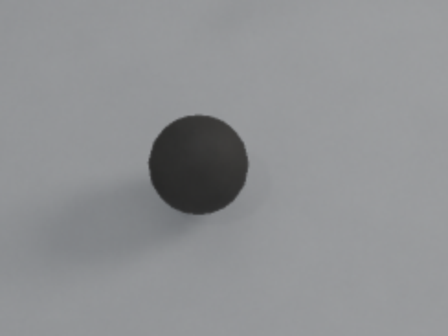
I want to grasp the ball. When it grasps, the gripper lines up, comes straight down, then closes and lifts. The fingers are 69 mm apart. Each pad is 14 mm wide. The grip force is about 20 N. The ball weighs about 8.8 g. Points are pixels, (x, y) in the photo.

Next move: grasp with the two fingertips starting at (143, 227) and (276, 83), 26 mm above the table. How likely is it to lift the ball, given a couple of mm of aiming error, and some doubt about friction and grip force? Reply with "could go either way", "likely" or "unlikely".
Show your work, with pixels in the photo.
Way in: clear.
The fingers overlap it by 4 mm from their tips.
They meet a corner or a slope.
That's too steep for friction to hold.
Answer: unlikely
